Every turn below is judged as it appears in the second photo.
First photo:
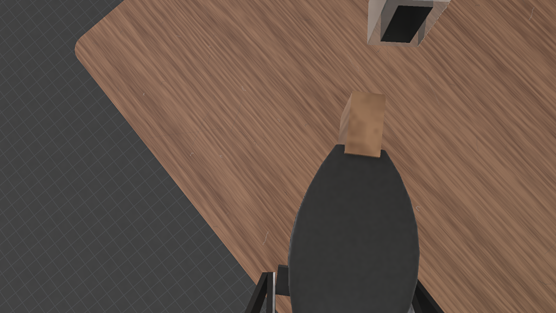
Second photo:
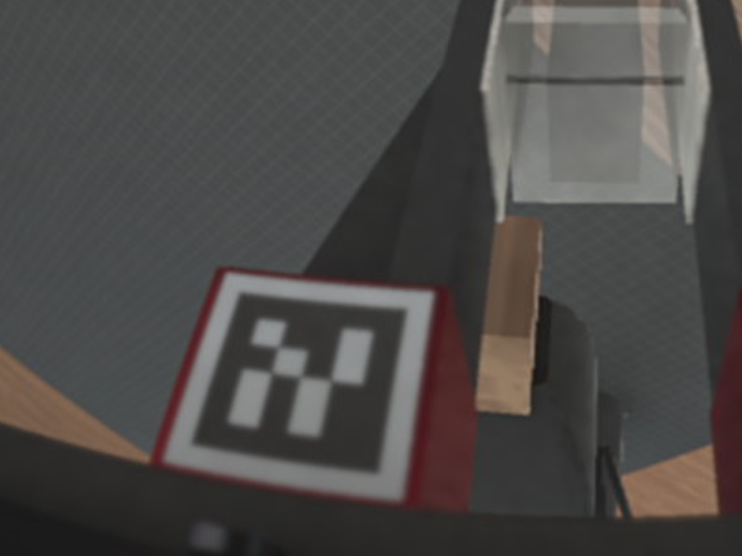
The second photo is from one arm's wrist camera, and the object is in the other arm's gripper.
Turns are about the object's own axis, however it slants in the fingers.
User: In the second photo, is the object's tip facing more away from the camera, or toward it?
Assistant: Toward
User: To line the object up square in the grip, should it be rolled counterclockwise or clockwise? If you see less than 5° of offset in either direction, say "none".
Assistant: none
